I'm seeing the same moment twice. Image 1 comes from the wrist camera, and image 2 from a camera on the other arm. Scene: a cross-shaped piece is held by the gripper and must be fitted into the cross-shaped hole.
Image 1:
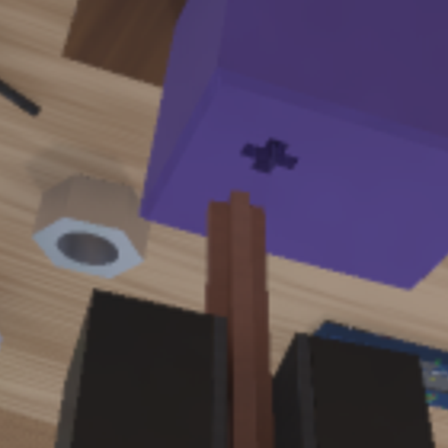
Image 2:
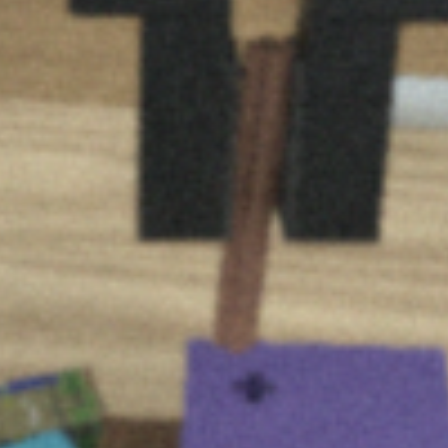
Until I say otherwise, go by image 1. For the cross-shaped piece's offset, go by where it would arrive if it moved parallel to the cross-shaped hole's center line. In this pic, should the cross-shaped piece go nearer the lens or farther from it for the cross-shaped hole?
Farther
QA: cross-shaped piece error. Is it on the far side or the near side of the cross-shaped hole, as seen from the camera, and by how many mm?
Near side, 1.5 mm
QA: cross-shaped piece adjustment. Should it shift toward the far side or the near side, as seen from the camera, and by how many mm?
Far side, 1.5 mm
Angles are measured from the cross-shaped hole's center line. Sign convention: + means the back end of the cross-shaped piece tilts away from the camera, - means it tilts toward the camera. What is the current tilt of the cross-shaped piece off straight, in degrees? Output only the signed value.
-9
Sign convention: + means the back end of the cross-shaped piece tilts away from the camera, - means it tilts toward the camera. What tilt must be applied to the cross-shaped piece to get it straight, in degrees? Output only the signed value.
+9
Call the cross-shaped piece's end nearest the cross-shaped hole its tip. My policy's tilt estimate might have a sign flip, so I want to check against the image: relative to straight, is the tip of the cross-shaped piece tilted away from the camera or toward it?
The tip is tilted away from the camera.
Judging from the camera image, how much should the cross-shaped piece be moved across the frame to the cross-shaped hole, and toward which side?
3.8 mm toward the right
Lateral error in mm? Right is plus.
-3.8 mm
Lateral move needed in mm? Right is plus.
3.8 mm
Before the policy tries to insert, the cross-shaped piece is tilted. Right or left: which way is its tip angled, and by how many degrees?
Left, 6 degrees
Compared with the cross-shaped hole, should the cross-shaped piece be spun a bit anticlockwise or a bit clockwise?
clockwise
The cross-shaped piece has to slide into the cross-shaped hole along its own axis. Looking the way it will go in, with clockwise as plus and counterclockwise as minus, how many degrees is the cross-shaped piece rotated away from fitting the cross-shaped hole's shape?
-9°
